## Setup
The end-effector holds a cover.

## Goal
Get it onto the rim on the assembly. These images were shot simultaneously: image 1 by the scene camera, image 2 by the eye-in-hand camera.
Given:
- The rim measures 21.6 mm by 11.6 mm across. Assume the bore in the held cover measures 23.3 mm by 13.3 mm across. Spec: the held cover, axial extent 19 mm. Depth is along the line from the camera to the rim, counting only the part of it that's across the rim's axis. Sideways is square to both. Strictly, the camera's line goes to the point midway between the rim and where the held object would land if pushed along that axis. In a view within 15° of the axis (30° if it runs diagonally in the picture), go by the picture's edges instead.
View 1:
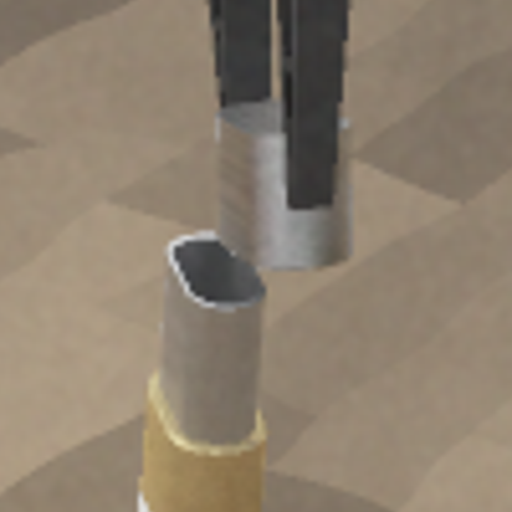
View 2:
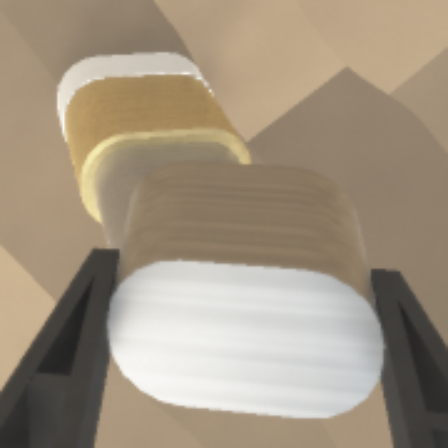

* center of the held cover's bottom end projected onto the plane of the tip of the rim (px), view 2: [231, 207]
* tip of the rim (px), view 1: [216, 270]
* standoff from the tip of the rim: 4 mm
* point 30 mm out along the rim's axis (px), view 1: [228, 87]
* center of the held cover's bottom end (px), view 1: [285, 249]
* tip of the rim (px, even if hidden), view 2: [211, 281]
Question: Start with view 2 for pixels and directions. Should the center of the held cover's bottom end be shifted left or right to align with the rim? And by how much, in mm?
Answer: left, 6 mm
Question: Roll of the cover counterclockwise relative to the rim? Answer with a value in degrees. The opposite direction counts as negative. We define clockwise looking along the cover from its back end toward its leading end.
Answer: 1
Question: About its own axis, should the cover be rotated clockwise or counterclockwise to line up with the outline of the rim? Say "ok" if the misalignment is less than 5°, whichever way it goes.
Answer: ok
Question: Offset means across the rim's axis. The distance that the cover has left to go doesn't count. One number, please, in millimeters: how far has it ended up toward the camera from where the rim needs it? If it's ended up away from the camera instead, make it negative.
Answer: +8 mm
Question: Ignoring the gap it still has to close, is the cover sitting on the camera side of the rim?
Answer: Yes
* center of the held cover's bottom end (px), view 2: [241, 225]
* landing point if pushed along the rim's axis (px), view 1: [283, 272]
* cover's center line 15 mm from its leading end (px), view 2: [241, 310]
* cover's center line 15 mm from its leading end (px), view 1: [283, 148]
